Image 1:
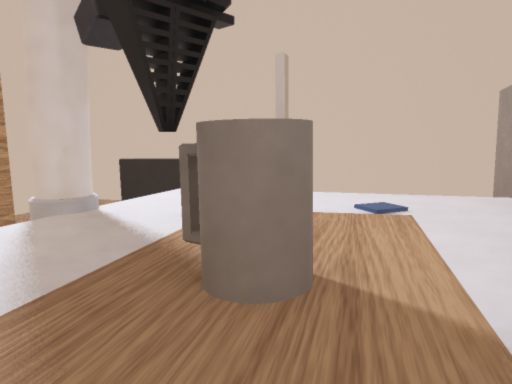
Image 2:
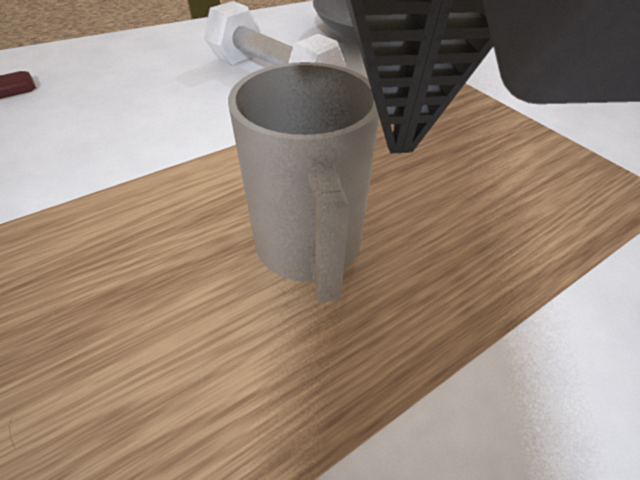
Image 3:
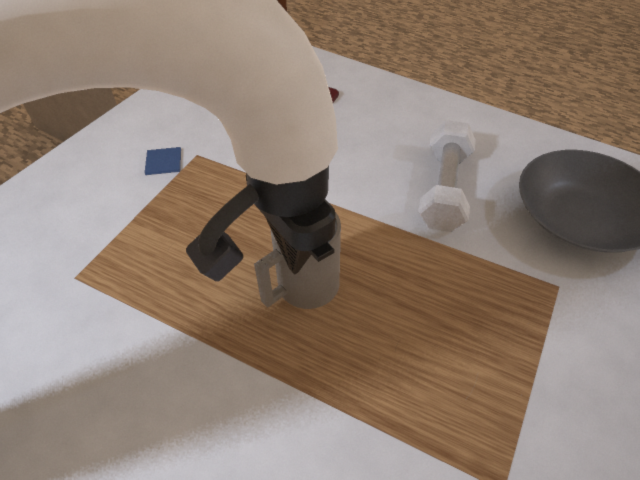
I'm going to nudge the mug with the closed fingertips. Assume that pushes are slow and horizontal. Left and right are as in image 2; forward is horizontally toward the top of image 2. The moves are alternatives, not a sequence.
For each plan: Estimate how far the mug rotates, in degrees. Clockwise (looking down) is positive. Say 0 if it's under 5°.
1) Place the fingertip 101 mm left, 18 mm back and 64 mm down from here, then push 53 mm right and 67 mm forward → 41
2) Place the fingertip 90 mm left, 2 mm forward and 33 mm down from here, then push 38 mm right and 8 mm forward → -22
